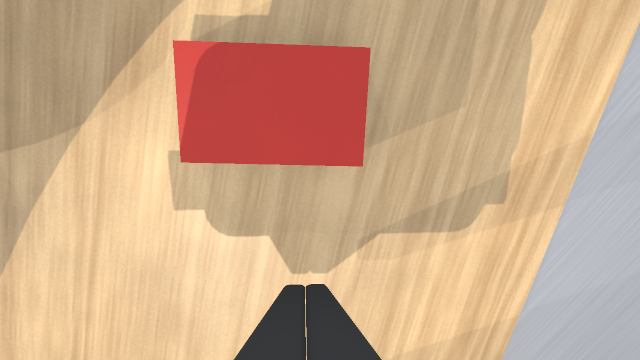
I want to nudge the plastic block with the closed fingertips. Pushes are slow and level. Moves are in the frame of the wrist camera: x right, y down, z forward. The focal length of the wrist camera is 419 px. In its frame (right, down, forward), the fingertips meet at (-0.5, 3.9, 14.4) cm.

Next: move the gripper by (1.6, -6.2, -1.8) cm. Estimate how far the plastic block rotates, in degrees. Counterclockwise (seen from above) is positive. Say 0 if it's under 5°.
34

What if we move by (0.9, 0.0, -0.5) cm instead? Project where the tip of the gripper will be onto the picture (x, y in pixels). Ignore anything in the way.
(333, 298)

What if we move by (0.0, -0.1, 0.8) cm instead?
(306, 286)
